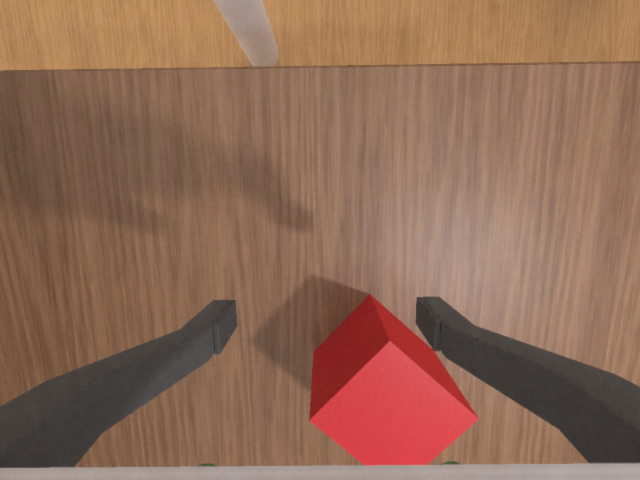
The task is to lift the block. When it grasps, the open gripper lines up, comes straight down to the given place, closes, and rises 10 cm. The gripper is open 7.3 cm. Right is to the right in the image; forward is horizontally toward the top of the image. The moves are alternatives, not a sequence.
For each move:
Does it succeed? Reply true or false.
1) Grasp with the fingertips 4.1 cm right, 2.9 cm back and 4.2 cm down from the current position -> false
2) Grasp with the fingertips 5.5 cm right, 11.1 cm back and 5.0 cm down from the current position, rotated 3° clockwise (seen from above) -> false
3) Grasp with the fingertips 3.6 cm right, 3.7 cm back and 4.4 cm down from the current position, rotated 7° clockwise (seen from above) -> false
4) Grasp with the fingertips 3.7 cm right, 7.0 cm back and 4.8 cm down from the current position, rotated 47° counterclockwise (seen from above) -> true
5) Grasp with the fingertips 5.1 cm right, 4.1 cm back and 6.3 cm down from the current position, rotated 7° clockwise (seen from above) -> false
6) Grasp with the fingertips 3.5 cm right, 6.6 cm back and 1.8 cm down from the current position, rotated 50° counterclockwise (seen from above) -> false
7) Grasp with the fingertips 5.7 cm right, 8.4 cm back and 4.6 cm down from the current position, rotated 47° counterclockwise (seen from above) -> true
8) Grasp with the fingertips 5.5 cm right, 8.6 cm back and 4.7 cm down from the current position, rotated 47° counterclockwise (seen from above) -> true
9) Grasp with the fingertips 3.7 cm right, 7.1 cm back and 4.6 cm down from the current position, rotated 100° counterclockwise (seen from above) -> false
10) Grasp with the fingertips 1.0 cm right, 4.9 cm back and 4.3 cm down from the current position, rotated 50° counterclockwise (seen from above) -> true
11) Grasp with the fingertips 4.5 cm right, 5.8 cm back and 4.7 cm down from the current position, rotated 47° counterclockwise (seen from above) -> false
